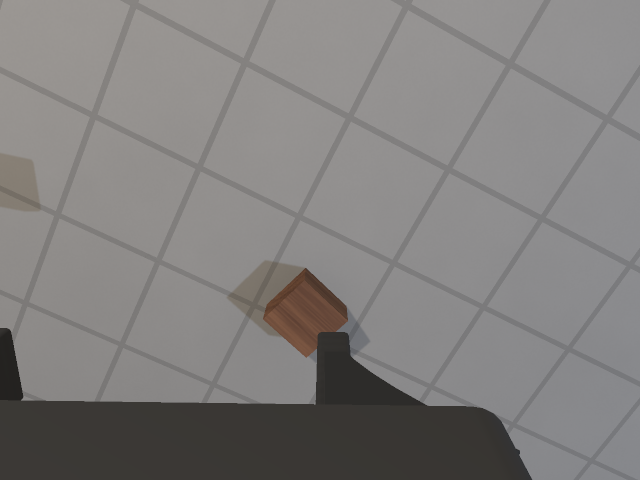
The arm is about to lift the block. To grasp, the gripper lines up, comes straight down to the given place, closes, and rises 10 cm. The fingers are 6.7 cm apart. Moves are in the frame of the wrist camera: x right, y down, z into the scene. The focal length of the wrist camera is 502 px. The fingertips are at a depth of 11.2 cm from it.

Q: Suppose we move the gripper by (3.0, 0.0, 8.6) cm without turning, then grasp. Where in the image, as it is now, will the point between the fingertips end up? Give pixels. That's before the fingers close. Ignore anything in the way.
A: (308, 312)

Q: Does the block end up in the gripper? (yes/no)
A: yes

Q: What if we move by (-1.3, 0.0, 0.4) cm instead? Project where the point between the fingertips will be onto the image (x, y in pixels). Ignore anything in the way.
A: (115, 361)

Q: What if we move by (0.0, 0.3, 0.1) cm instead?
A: (169, 375)

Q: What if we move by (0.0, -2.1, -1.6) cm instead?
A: (141, 278)

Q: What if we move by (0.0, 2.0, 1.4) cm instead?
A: (184, 430)

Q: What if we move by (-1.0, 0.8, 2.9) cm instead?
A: (162, 368)

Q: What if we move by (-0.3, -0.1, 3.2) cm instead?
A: (191, 334)
